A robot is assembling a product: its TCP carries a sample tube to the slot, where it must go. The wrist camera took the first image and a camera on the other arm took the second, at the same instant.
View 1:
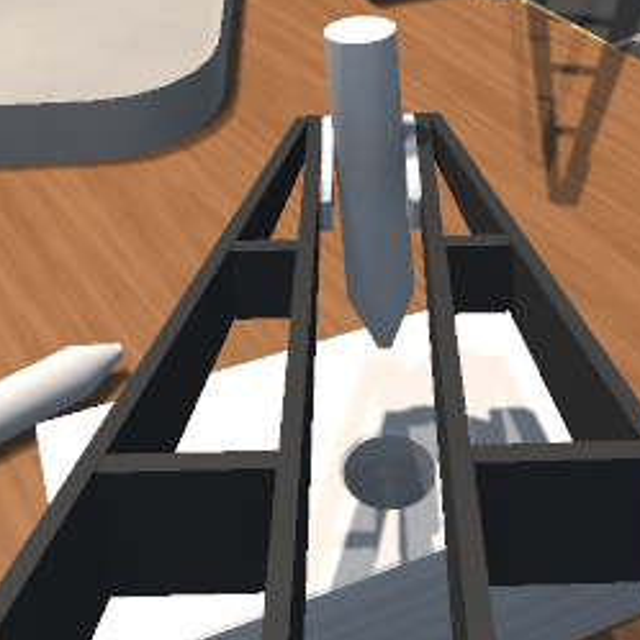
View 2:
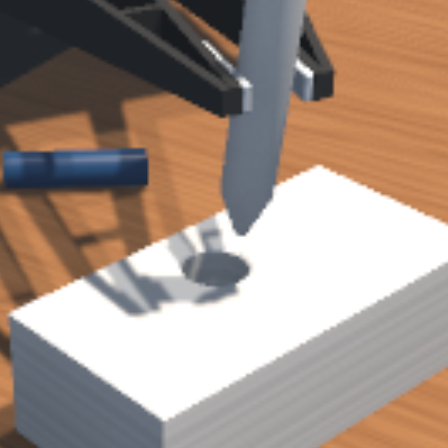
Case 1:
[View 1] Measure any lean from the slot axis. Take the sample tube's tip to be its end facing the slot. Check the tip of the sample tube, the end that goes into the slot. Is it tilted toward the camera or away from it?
Toward the camera

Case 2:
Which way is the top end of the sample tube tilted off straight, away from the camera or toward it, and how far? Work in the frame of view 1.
Away from the camera, 5 degrees

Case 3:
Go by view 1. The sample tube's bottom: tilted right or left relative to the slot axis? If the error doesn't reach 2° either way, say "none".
right

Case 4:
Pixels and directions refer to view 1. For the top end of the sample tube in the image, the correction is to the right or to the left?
right

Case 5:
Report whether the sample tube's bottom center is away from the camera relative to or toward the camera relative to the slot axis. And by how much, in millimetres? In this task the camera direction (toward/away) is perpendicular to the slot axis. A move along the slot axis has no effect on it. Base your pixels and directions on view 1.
away, 8 mm
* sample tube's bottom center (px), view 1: (384, 343)
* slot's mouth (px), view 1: (389, 468)
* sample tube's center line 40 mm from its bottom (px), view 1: (361, 45)
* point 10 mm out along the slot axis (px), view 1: (388, 403)
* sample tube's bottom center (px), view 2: (240, 231)
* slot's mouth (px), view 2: (215, 266)
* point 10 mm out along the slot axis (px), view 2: (217, 214)
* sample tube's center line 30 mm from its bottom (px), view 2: (267, 59)
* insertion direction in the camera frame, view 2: [0.04, 0.82, 0.57]
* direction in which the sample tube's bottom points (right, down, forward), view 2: [-0.04, 0.78, 0.62]
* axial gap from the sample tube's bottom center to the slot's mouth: 11 mm
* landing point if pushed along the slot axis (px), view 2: (238, 292)
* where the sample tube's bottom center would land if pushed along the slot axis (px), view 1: (385, 414)

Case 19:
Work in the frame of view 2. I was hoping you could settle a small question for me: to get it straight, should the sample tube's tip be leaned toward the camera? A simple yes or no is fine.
Yes

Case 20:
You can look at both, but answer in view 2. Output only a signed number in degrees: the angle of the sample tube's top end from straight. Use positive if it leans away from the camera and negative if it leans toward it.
-3
